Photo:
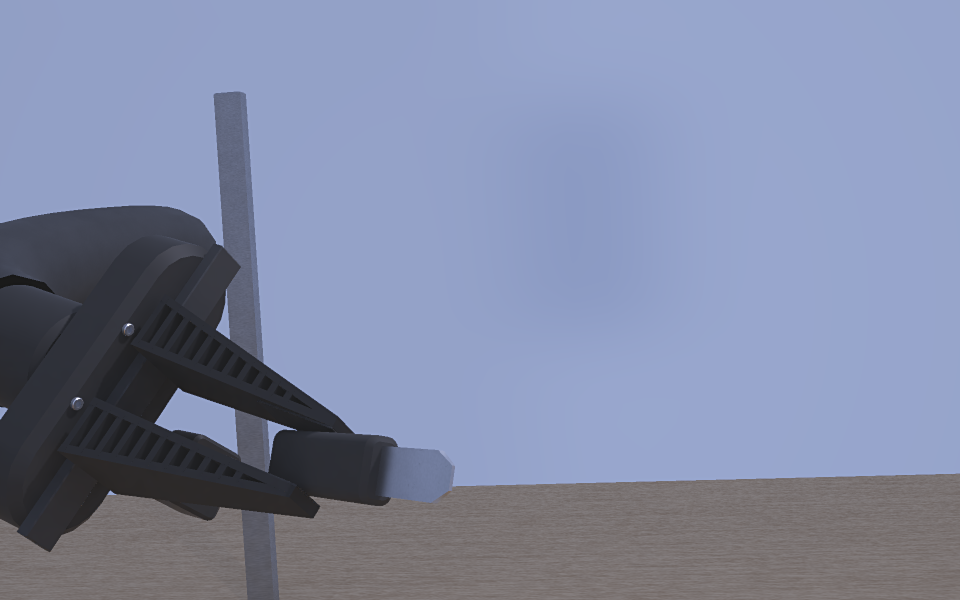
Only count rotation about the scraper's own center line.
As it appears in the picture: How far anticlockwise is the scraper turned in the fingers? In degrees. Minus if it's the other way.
24
